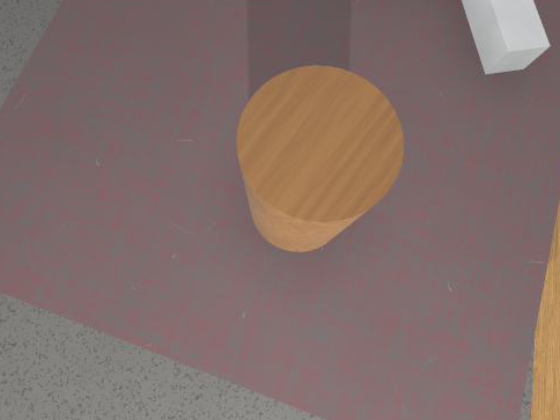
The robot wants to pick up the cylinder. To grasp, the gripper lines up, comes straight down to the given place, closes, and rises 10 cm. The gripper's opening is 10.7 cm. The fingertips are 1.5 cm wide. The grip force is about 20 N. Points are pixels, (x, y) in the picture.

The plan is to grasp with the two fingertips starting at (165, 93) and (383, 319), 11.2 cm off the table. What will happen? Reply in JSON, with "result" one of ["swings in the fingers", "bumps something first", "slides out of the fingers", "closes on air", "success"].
{"result": "closes on air"}
